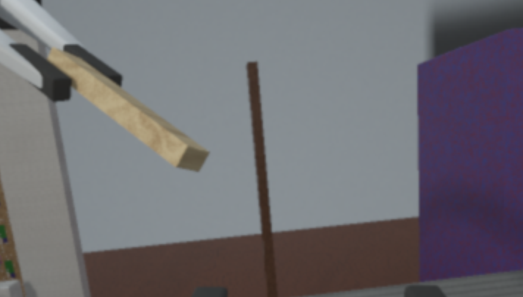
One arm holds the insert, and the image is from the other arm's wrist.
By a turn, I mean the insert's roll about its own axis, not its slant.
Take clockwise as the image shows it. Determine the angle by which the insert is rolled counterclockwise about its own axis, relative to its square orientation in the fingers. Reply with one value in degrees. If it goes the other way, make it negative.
-22

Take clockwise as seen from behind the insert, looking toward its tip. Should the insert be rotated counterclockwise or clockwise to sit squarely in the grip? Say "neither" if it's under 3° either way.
clockwise

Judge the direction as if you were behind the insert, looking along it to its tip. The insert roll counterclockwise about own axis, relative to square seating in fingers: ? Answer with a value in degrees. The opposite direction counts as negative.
22

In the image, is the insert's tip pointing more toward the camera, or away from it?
toward
